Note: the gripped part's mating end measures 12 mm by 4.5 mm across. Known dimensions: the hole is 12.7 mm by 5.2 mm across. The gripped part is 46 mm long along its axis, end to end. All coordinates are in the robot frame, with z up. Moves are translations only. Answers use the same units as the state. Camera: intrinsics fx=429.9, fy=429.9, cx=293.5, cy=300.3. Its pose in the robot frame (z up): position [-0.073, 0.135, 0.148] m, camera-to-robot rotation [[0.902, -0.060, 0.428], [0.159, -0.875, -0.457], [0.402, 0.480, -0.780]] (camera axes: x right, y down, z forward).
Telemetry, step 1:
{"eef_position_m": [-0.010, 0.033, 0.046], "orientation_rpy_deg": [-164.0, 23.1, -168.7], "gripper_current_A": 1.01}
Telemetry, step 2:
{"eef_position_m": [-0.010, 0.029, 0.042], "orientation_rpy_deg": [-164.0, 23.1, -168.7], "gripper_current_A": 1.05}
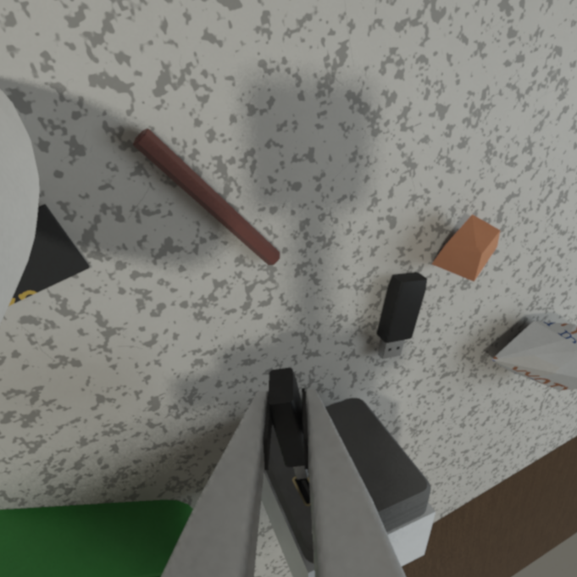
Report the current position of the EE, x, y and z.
[-0.010, 0.029, 0.042]
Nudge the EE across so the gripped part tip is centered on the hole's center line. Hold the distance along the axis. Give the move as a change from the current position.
[0.000, 0.000, 0.003]
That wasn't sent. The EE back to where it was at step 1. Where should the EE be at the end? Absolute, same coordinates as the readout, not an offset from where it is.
[-0.010, 0.033, 0.046]
